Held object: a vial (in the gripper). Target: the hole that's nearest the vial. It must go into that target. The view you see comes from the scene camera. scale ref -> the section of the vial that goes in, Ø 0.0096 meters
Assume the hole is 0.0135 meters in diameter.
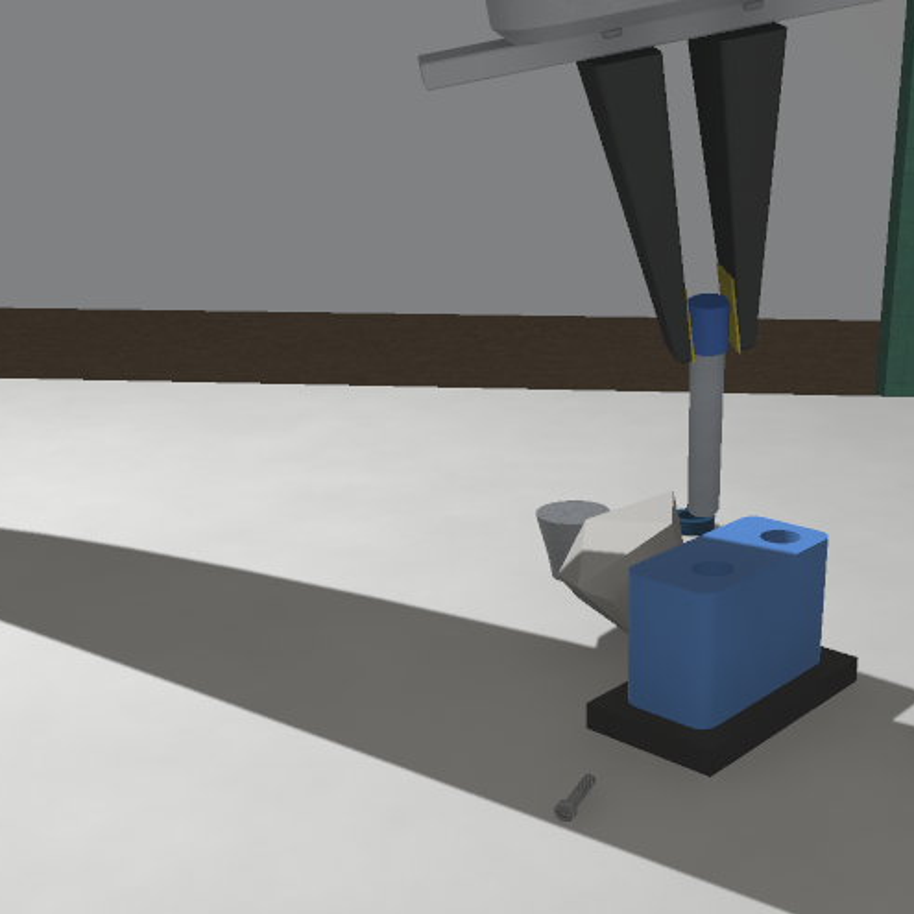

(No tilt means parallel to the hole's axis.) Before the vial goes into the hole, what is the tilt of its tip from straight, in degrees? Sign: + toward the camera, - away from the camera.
-12°
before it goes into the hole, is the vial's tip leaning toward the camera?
no
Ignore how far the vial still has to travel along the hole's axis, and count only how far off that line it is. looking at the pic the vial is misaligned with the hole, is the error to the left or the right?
to the left
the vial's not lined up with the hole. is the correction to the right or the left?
to the right
